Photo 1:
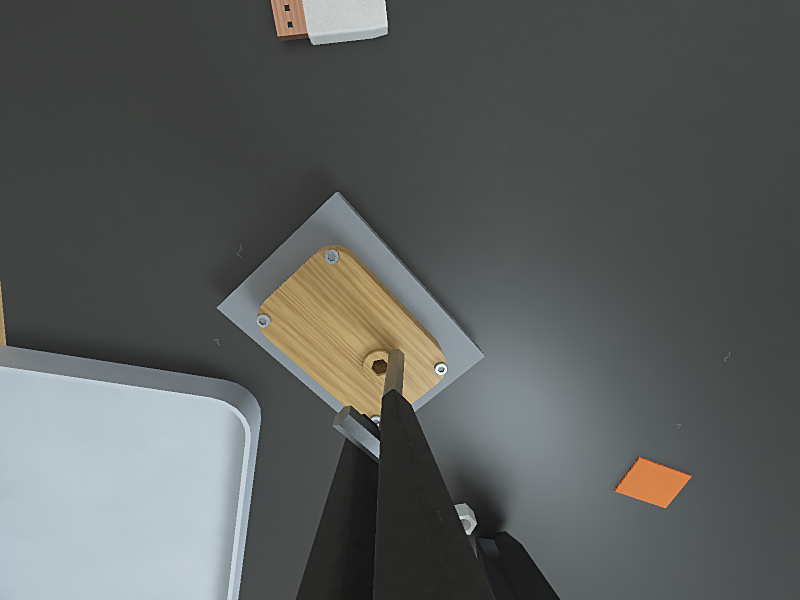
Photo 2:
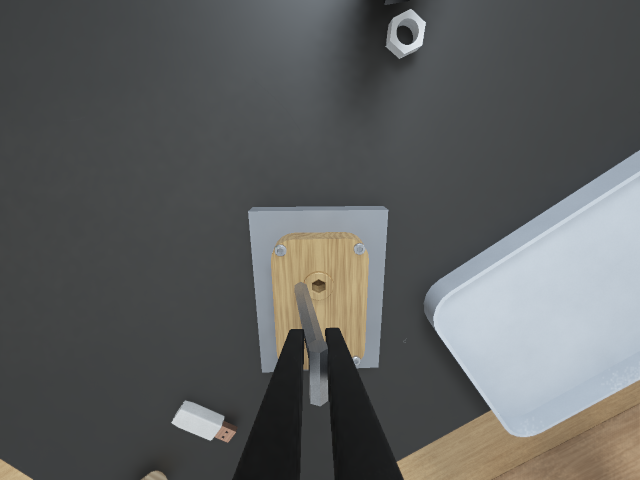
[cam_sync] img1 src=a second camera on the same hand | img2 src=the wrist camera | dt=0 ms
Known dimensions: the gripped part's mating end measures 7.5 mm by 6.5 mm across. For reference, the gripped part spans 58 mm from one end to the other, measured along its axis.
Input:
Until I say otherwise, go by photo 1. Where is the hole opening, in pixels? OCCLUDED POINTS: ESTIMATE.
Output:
[380, 367]
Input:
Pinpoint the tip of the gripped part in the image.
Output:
[396, 354]
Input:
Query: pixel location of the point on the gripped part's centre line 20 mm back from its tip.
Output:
[393, 382]
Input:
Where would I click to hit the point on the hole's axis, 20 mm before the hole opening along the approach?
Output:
[380, 392]
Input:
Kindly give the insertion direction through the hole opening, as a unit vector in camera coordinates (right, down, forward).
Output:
[-0.06, -0.30, 0.95]
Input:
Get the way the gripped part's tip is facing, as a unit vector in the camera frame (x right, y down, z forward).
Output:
[0.04, -0.40, 0.92]
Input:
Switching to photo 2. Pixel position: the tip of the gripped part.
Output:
[300, 287]
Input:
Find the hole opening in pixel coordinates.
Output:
[318, 287]
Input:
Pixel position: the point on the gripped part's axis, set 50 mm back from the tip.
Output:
[315, 346]
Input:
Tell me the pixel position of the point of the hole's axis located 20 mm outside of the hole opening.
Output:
[319, 306]
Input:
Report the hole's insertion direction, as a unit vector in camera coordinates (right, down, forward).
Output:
[-0.06, -0.30, 0.95]
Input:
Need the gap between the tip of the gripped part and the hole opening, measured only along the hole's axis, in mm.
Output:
0.6 mm
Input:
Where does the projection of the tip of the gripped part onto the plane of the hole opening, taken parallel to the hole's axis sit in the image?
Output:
[300, 287]
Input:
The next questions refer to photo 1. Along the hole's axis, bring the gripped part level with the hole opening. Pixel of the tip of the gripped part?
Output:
[396, 354]
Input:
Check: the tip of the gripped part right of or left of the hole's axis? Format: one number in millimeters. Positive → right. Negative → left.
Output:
7.7
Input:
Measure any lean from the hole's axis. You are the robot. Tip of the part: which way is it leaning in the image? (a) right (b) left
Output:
a
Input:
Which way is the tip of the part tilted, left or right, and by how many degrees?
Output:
Right, 6 degrees
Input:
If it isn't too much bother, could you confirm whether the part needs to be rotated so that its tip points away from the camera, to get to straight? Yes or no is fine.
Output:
Yes
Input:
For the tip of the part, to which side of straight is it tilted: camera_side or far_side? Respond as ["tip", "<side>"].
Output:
["tip", "camera_side"]
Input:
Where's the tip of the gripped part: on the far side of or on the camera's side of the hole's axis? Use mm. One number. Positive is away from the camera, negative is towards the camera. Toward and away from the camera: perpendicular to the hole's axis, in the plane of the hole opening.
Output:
-5.9
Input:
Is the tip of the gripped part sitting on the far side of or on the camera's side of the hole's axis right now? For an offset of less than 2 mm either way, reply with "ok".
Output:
Camera's side
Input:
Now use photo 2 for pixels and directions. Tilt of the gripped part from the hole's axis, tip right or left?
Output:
Left
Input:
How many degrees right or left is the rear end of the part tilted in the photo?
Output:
9° right.
